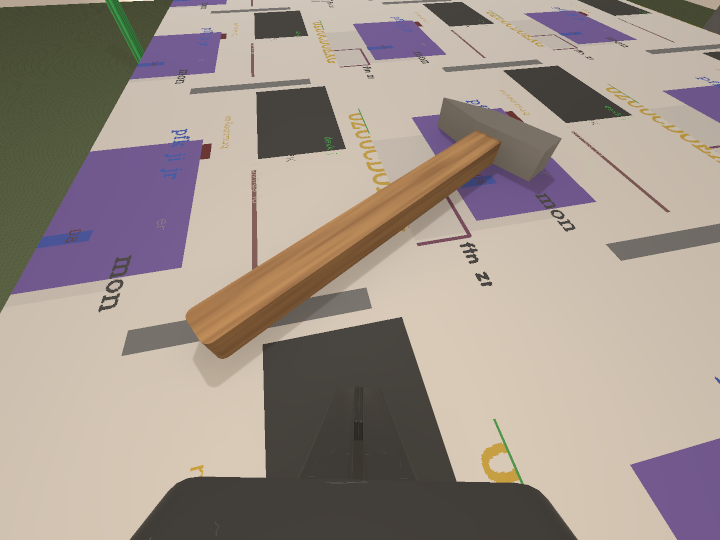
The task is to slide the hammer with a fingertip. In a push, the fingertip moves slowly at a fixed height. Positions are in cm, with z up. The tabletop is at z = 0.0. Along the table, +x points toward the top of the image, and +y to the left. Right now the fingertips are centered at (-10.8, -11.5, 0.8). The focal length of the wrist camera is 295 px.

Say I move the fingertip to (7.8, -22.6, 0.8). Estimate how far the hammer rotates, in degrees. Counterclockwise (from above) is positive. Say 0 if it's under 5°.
31

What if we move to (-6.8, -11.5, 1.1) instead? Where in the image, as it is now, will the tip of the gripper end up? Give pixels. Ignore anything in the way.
(359, 294)

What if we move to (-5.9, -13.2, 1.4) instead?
(398, 273)

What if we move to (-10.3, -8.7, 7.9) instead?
(203, 267)

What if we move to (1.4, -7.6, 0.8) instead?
(295, 181)
